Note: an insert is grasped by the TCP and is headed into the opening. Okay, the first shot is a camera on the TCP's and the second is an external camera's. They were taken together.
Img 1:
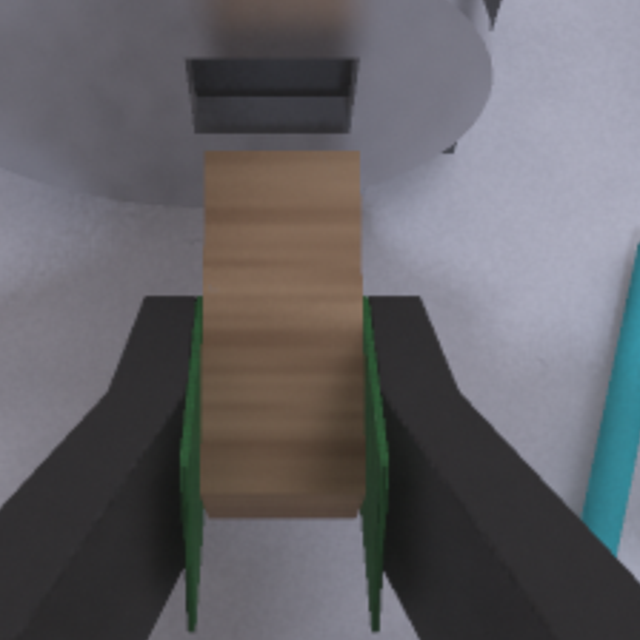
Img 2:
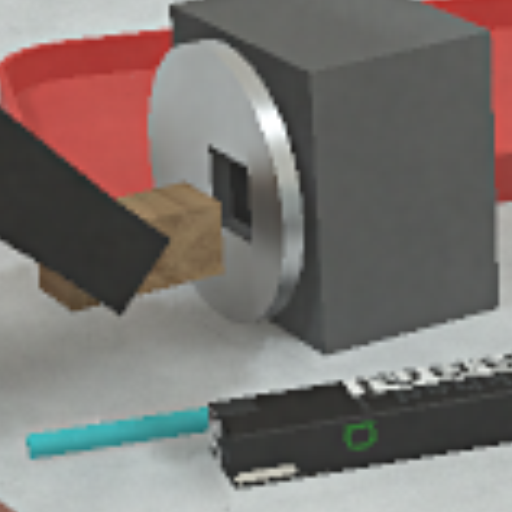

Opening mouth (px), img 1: x=272, y=98
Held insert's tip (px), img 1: x=281, y=181
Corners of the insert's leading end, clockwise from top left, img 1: x=204, y=150, x=359, y=150, x=351, y=209, x=212, y=209
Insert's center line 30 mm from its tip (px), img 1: x=282, y=432
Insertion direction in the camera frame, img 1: [0.00, -0.97, 0.25]
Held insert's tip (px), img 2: x=204, y=227
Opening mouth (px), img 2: x=230, y=194
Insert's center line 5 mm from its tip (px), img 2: x=185, y=231
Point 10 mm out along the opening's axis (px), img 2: x=191, y=204
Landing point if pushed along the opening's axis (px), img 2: x=234, y=219
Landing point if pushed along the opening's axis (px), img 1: x=281, y=120
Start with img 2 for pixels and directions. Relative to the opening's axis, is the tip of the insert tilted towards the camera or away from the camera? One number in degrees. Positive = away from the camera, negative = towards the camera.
0
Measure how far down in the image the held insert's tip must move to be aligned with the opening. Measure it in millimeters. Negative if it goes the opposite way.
-6
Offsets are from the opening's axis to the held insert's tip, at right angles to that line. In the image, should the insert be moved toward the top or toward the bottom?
Top
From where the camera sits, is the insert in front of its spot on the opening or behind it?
behind
